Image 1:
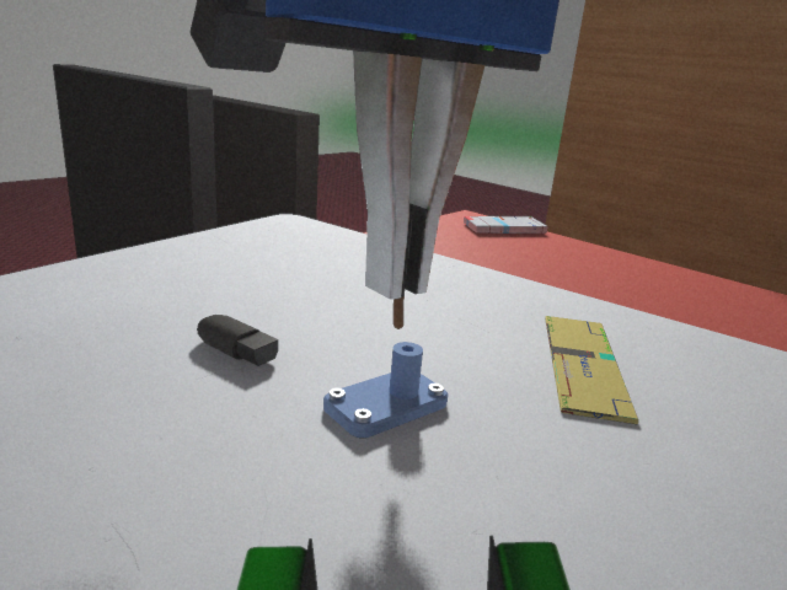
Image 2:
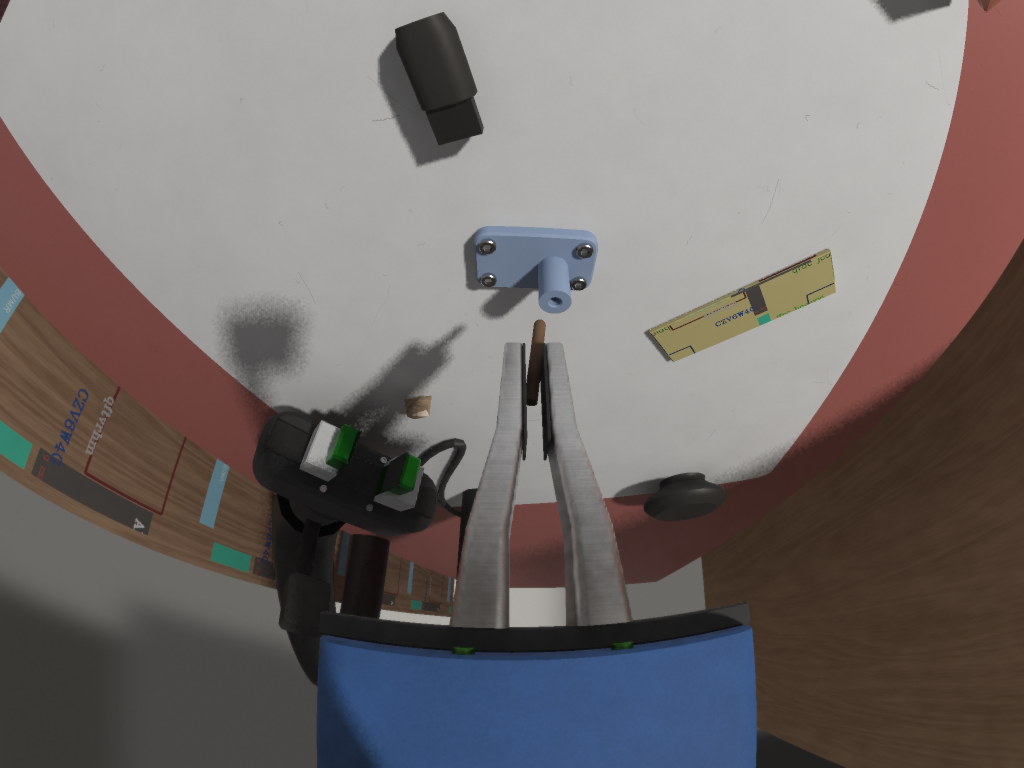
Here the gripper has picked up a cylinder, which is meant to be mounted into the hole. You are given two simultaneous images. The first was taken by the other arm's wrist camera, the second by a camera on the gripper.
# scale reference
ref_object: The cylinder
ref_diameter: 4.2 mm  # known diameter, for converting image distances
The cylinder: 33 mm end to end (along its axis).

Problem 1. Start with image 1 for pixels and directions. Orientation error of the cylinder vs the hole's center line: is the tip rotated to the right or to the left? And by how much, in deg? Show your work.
Tip at (398, 328)
10 mm back along its center line: (398, 305)
If it were straight, that would be at (400, 304)
The difference has a component of 1.8 px to the left
At about 2.63 px/mm, that's 1.8 / 2.63 = 0.7 mm
Its back end leans asin(0.7 / 10) = 4° that way, so its tip points to the right
Answer: Right, 4°
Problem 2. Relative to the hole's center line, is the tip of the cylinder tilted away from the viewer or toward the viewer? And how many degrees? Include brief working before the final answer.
If it were straight, the cylinder would be seen about 65° from end-on
It's seen about 61° from end-on
Its back end leans 65 - 61 = 4° toward the viewer, so its tip points away from the viewer
Answer: Away, 4°
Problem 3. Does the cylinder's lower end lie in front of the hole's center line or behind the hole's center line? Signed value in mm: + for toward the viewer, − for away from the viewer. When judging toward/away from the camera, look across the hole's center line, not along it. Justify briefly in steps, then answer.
Image 1: tip at (398, 328), hole at (408, 348)
Image 2: tip at (540, 321), hole at (555, 302)
Let g be the gap along the axis, d the offset away from image 1's camera, and s the offset to the right in image 1
s ≈ -4.5 mm
In image 1 it looks 7.4 mm out along the axis: 0.89 g + 0.45 d = 7.4
In image 2 it looks 6.3 mm out along the axis: 0.71 g - 0.46 d + 0.54 s = 6.3
Solving: g = 10.1 mm, d = -3.5 mm
Answer: +3.5
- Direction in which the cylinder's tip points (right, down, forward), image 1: [0.00, 0.90, 0.44]
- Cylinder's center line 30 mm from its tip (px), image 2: (531, 393)
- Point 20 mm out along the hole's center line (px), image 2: (557, 344)
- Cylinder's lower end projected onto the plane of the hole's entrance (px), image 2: (539, 300)
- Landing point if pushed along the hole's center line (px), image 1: (396, 351)
